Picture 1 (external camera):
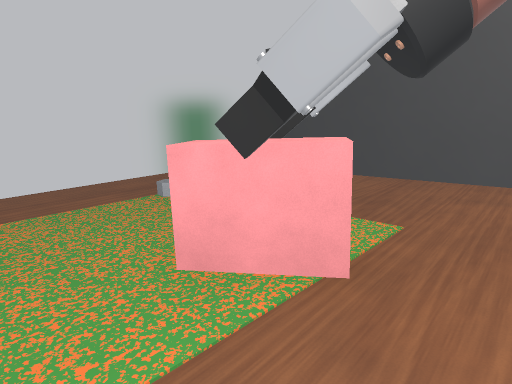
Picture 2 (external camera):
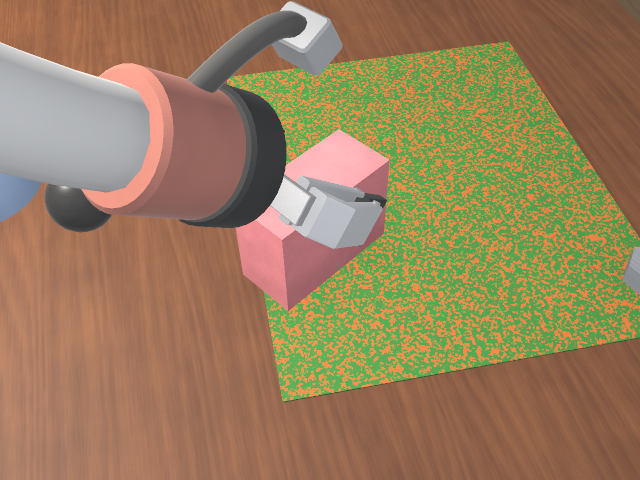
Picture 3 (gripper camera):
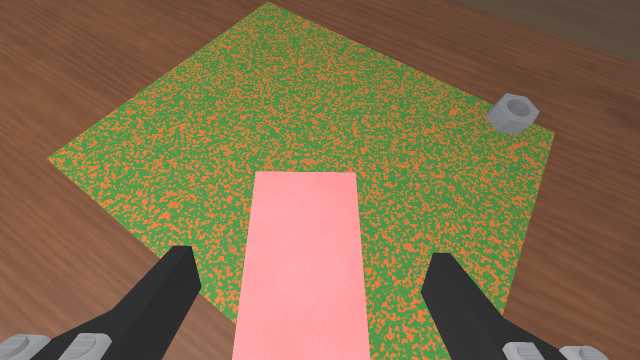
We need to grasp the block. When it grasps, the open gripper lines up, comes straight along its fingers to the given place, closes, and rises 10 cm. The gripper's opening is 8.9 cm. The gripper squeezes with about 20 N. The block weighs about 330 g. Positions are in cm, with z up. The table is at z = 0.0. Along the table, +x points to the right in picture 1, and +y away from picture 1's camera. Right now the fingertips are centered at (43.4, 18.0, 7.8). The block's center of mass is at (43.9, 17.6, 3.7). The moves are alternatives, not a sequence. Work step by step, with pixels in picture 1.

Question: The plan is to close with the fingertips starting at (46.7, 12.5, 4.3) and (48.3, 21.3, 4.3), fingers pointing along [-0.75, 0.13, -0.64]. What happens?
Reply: Open fingertips: (323, 211) and (321, 179)
Their height above the table: 4.3 cm
Way in: clear.
The fingers overlap it by 2.8 cm from their tips.
Width at the pads: 4.7 cm
Once gripped, the pads press on it head-on.
Weight: about 330 g
Center of mass: (263, 201)
The pads can hold that.
Answer: It's held firmly, and lifts cleanly.

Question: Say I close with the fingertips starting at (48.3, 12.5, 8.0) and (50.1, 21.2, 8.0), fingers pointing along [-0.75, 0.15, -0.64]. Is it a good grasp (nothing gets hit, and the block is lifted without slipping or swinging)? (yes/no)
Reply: Open fingertips: (359, 133) and (347, 128)
Their height above the table: 8.0 cm
Way in: clear.
Between the pads: nothing. They close 0.4 cm short of it.
Answer: no

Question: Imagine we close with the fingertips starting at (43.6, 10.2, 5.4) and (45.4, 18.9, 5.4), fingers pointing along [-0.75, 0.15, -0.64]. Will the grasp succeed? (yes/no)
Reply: Open fingertips: (257, 205) and (284, 171)
Their height above the table: 5.4 cm
Way in: a finger hits the block at (346, 137).
Answer: no

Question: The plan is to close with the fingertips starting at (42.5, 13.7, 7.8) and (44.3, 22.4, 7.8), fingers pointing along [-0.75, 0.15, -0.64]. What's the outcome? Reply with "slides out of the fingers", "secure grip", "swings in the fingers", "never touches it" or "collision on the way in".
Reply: Open fingertips: (233, 140) and (265, 133)
Their height above the table: 7.8 cm
Way in: clear.
The fingers overlap it by 0.9 cm from their tips.
Width at the pads: 4.7 cm
Once gripped, the pads press on it head-on.
Weight: about 330 g
Center of mass: (263, 201)
The pads can hold that.
Answer: secure grip

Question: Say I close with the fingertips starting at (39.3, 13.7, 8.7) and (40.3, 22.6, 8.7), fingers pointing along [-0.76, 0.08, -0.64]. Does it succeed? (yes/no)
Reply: Open fingertips: (166, 123) and (210, 122)
Their height above the table: 8.7 cm
Way in: clear.
Between the pads: nothing. They close 0.5 cm to the side of it.
Answer: no

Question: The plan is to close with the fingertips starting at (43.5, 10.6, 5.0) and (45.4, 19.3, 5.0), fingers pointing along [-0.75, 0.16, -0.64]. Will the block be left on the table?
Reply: Open fingertips: (256, 212) and (283, 176)
Their height above the table: 5.0 cm
Way in: a finger hits the block at (345, 137).
Answer: Yes.
